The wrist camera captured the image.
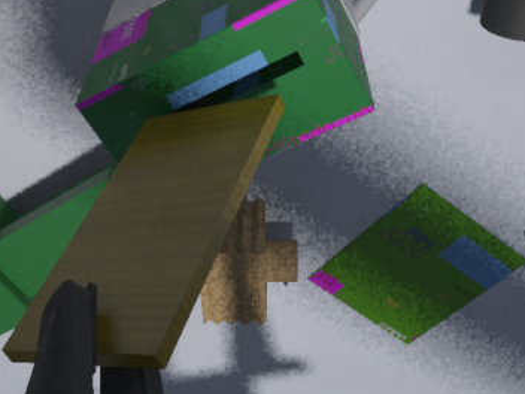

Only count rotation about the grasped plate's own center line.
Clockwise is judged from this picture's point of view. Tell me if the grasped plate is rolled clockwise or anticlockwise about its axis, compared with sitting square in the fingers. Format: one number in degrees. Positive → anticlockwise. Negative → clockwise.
-22.3
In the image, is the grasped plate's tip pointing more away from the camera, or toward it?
away
